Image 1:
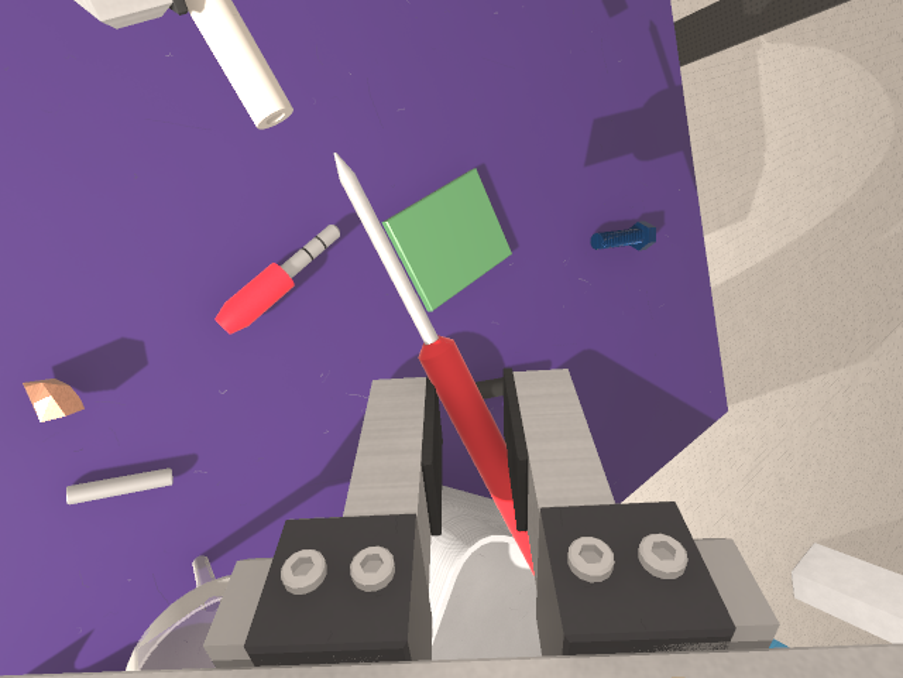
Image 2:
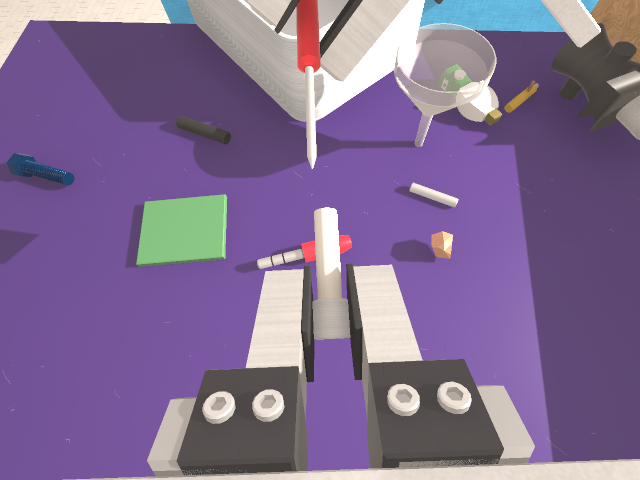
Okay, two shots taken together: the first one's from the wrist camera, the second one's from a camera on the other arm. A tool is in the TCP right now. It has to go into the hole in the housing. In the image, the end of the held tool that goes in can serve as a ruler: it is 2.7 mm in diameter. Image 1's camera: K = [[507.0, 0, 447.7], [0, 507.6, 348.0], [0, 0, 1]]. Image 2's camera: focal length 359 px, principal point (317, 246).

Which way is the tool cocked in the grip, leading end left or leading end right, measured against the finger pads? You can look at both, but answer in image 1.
left
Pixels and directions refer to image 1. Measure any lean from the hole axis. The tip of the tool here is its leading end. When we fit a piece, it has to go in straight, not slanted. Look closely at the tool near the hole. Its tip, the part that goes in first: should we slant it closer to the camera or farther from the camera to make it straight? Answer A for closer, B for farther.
B
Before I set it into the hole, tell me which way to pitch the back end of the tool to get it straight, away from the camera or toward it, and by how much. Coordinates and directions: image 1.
Toward the camera by 3.5°
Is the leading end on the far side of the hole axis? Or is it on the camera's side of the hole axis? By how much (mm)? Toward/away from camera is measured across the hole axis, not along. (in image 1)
6.0 mm to the camera's side
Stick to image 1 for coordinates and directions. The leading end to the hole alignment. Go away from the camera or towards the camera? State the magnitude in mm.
6.0 mm away
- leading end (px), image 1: (334, 152)
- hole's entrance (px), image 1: (275, 118)
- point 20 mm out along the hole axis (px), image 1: (337, 226)
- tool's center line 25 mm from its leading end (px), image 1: (405, 289)
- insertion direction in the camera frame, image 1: [-0.47, -0.85, -0.24]
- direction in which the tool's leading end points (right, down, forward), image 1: [-0.43, -0.85, -0.30]
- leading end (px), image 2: (312, 168)
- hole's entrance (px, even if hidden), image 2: (325, 211)
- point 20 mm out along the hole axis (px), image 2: (322, 151)
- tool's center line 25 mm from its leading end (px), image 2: (310, 97)
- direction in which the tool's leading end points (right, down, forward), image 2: [0.03, 0.94, -0.33]
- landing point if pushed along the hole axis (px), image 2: (313, 202)
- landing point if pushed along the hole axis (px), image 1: (300, 91)
